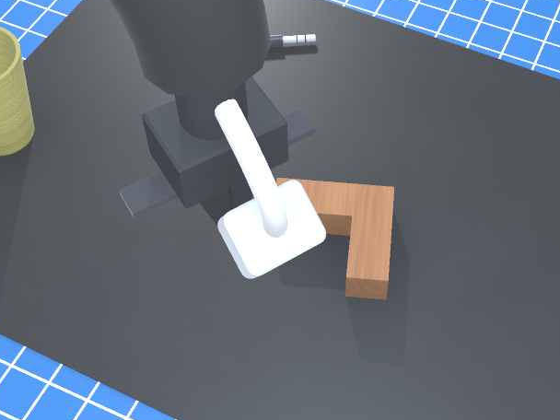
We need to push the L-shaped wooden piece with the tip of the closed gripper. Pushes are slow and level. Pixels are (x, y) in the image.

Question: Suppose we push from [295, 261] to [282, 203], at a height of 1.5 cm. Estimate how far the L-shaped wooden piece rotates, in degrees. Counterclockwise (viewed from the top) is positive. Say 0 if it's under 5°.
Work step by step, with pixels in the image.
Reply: In the image, it goes mostly up.
The center of mass is at [346, 226].
The push's line passes left of the center of mass.
Pushing up, left of the center of mass, turns it clockwise.
Answer: -21
